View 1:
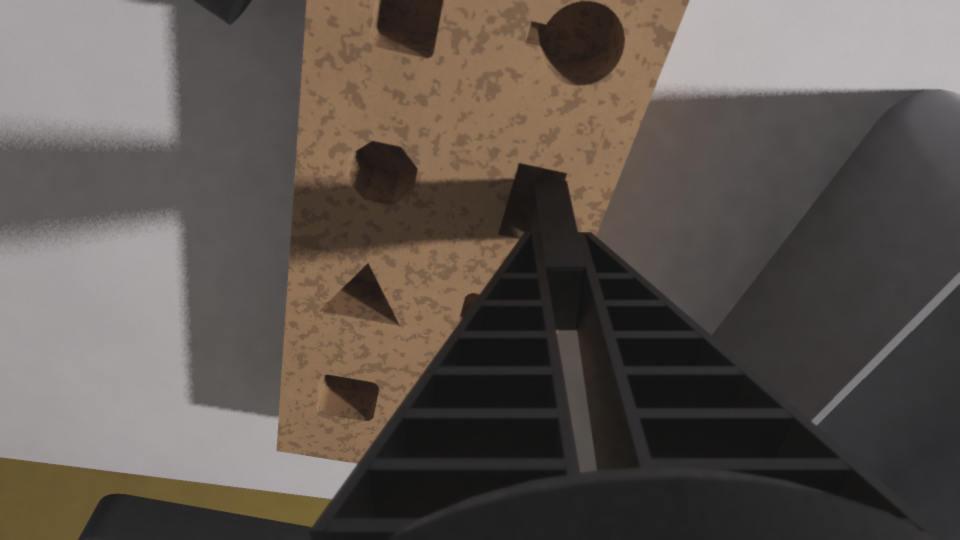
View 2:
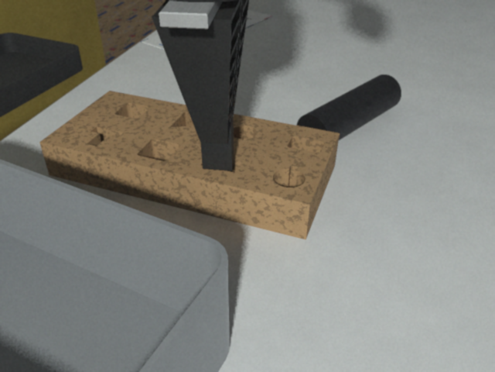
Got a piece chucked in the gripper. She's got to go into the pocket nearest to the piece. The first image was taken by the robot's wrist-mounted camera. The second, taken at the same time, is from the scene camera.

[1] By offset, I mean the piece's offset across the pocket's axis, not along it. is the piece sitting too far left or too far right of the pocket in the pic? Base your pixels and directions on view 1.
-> too far right
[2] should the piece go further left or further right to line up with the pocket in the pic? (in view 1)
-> further left
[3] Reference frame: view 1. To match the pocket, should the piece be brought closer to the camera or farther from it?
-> Closer
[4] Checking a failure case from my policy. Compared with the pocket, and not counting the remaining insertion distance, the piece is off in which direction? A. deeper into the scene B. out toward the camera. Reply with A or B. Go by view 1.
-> A
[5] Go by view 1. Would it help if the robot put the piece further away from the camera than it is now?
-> No
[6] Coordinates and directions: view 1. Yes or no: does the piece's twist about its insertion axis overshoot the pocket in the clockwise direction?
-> No
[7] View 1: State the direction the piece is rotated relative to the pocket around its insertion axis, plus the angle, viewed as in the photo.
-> counterclockwise, 13°
